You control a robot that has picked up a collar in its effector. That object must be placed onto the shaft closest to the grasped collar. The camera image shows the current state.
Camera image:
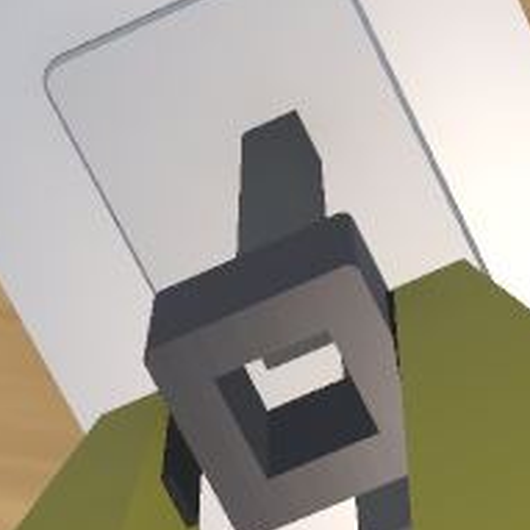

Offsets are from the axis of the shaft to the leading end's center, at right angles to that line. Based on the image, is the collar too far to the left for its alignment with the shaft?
No

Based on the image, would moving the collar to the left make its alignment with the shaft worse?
No
